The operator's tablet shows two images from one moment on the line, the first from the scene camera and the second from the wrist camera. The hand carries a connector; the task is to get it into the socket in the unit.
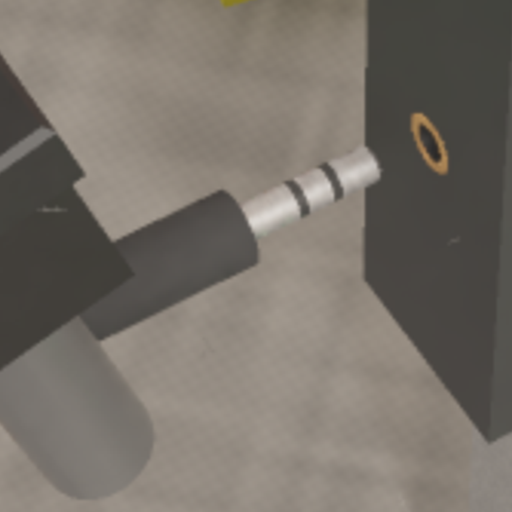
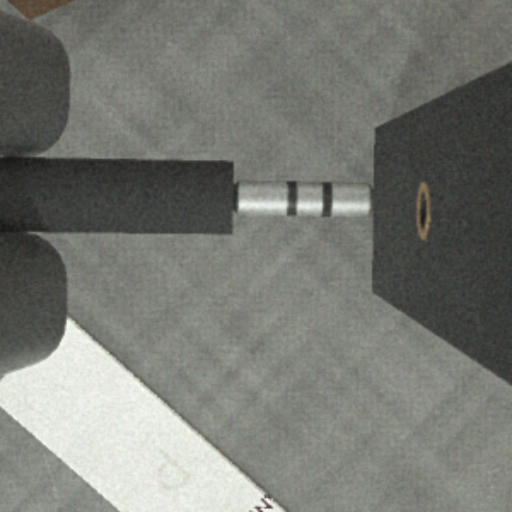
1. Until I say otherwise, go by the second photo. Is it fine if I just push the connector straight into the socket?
Not yet. Move the connector 1.0 mm down in the image. Then guide it straight in.
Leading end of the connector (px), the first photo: [373, 161]
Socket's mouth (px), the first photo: [429, 143]
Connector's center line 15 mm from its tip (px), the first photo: [228, 232]
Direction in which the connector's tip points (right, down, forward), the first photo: [0.85, -0.41, 0.34]
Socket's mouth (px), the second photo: [423, 210]
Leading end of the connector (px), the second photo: [372, 199]
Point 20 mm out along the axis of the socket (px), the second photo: [225, 208]
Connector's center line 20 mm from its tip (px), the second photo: [172, 196]
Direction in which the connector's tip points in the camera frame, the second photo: [0.99, 0.01, 0.11]
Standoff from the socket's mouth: 5.2 mm
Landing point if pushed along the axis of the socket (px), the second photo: [423, 200]
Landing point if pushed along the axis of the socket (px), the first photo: [423, 136]
